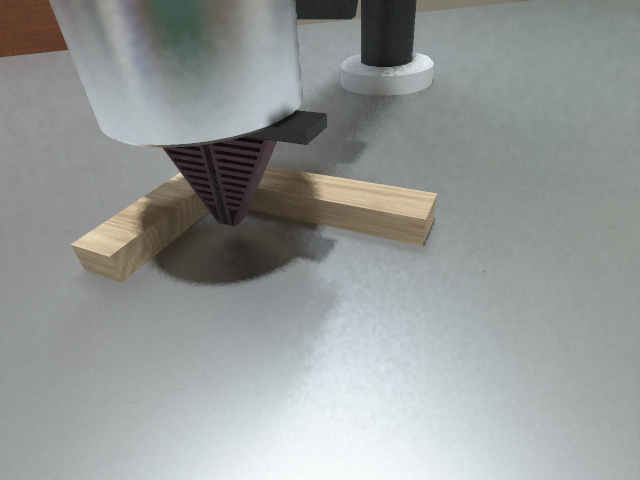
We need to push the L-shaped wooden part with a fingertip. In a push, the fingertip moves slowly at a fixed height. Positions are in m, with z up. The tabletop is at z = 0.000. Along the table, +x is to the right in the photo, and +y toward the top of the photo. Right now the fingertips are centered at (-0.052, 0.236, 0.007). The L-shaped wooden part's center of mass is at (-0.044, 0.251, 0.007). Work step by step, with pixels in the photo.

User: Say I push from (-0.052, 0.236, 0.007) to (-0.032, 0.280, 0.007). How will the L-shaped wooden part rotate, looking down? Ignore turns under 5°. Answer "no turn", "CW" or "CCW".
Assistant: Center of mass: (252, 203)
Path: (231, 220) to (279, 176)
Looking along the push, its line passes 0.001 m left of the center of mass.
That leaves almost no lever to turn it.
Answer: no turn
